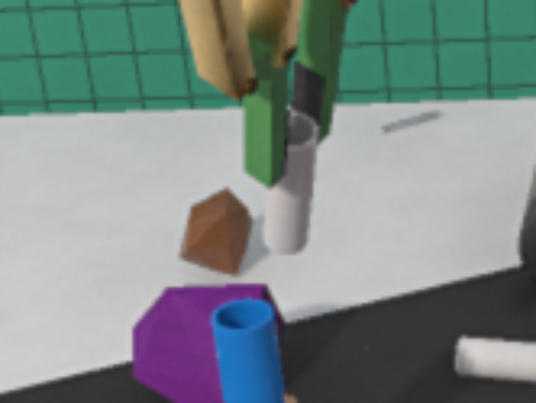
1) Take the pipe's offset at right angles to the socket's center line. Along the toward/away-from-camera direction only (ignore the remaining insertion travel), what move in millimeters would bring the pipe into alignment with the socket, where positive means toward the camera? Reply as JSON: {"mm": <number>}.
{"mm": 20.9}
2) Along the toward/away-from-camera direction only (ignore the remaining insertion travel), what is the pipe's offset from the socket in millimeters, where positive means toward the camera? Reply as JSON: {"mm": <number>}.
{"mm": -20.9}
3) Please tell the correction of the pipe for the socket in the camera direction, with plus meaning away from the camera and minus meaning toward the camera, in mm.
-20.9 mm
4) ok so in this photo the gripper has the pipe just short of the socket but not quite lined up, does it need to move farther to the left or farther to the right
farther to the left
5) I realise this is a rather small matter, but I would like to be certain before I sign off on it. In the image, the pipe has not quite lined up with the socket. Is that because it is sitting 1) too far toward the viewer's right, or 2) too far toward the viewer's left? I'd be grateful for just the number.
1
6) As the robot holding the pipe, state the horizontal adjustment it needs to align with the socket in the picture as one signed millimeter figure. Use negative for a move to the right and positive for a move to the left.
+16.1 mm
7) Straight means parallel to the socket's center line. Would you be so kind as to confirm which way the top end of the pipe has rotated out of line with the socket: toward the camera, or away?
Toward
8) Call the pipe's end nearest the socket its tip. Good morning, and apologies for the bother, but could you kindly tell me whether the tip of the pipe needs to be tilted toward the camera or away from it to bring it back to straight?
Toward
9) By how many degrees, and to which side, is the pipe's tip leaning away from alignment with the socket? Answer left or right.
6 degrees, left
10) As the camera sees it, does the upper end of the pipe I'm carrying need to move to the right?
No
